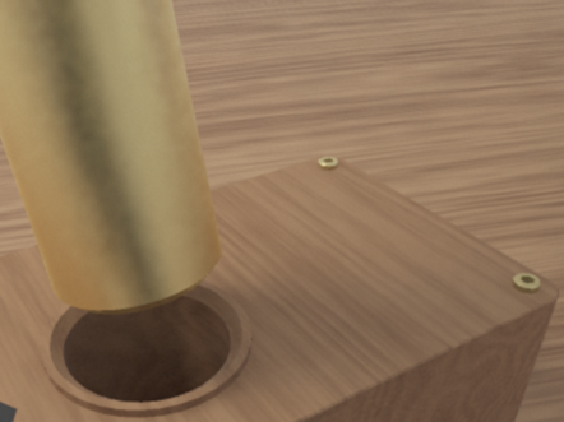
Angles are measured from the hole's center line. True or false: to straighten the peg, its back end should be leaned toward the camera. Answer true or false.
true

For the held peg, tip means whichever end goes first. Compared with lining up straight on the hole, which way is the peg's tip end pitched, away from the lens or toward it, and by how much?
Toward the lens, 9°

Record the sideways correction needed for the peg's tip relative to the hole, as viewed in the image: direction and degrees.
Left, 8°

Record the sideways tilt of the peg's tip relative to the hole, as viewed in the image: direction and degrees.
Right, 8°

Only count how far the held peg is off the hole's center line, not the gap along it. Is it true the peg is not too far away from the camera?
No

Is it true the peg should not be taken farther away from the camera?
Yes

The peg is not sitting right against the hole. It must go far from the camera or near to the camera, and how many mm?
Near to the camera, by 1.6 mm.
